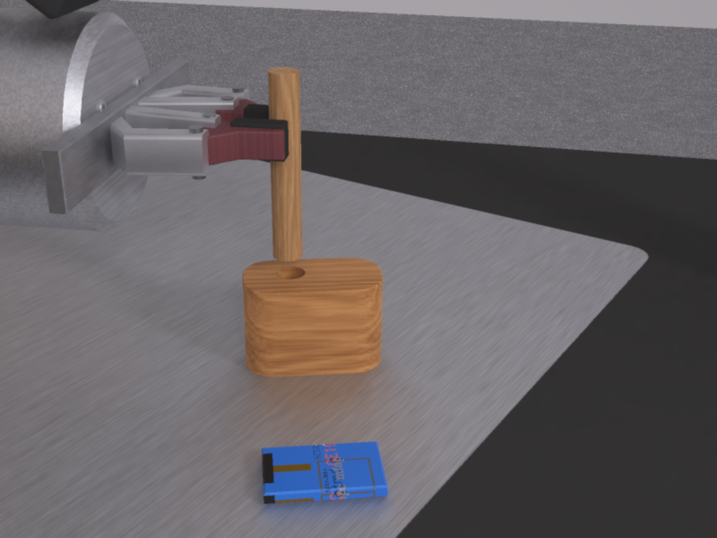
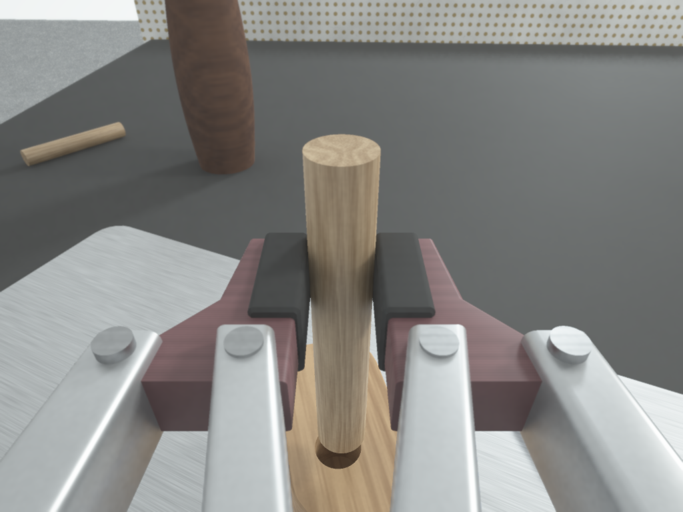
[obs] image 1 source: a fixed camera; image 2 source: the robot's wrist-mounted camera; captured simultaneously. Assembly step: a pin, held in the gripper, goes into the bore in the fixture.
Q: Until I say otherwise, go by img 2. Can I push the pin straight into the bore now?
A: Not yet. Shift the pin 1 mm left and 1 mm away from the camera. Then guide it straight in.
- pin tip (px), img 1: (287, 255)
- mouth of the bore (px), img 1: (290, 272)
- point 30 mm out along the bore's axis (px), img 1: (288, 196)
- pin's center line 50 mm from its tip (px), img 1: (284, 121)
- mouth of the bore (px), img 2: (338, 446)
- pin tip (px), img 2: (341, 430)
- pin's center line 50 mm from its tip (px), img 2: (341, 252)
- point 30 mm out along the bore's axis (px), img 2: (337, 362)
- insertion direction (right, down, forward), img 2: [0.00, 0.80, 0.60]
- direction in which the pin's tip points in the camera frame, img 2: [0.00, 0.80, 0.60]
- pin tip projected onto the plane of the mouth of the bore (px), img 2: (341, 449)
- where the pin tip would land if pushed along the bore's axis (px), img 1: (288, 273)
